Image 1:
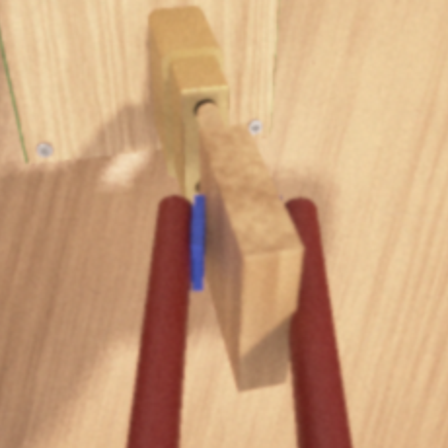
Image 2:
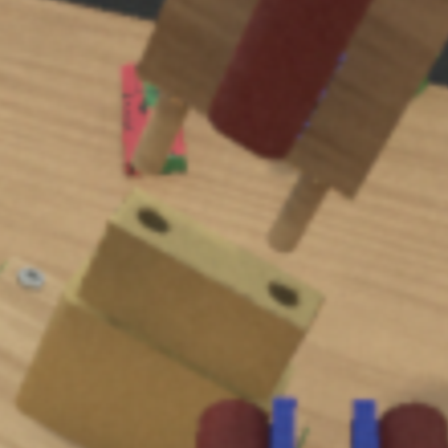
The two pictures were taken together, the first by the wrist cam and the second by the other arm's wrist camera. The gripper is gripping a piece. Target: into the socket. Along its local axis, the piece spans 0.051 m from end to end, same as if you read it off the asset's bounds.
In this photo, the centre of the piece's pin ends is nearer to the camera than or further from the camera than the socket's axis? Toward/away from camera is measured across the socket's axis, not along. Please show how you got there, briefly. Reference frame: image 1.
Image 1: tip at (207, 154), socket at (206, 150)
Image 2: tip at (212, 207), socket at (220, 256)
Let g be the gap along the axis, d the offset away from image 1's camera, and s the offset to the right in image 1
s ≈ 0.1 mm
In image 1 it looks 0.8 mm out along the axis: 0.59 g + 0.8 d = 0.8
In image 2 it looks 5.8 mm out along the axis: 0.83 g + 0.12 d + 0.54 s = 5.8
Solving: g = 7.6 mm, d = -4.6 mm
=> Nearer
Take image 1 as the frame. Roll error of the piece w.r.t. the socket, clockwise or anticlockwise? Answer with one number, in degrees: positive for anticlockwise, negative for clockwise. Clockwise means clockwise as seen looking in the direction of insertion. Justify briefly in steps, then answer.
Across its tip, its midline runs from (197, 155) to (217, 152)
Matched to the socket, that would run from (197, 155) to (217, 152)
So it's rolled about 0°
=> 0
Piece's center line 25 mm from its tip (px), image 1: (232, 225)
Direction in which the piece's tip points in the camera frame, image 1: [-0.23, -0.61, 0.76]
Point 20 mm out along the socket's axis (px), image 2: (275, 152)
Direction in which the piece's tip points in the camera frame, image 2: [-0.43, 0.68, 0.60]
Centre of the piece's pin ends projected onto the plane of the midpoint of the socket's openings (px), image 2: (192, 245)
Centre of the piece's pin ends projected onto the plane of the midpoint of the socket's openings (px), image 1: (201, 135)
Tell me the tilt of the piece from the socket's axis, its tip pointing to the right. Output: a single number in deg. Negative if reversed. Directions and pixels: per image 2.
0
